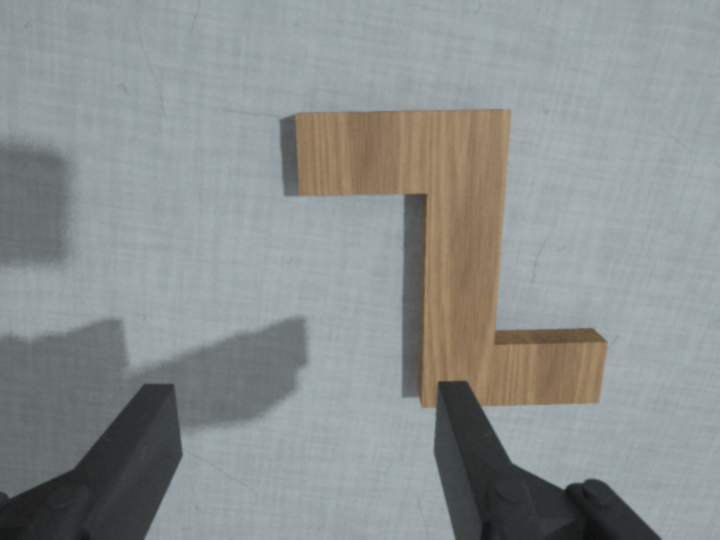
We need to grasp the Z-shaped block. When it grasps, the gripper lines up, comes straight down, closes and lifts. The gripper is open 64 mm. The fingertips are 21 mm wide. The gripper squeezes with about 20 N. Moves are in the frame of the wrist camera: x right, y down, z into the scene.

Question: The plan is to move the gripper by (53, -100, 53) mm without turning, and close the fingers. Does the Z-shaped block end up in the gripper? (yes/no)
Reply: no
